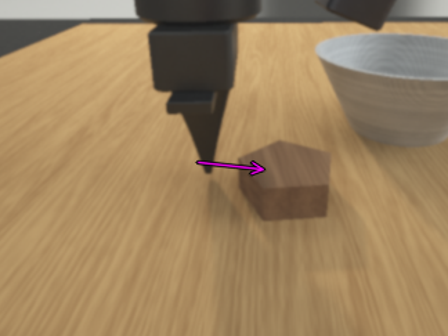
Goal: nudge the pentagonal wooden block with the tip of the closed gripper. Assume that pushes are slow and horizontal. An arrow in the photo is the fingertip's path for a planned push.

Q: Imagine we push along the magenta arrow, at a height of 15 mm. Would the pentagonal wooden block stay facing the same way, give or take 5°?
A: Yes.

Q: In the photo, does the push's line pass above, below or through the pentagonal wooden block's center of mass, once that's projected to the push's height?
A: Through it

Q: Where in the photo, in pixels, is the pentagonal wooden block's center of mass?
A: [287, 178]

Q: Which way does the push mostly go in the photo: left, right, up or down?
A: right

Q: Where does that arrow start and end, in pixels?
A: From [198, 162] to [262, 169]
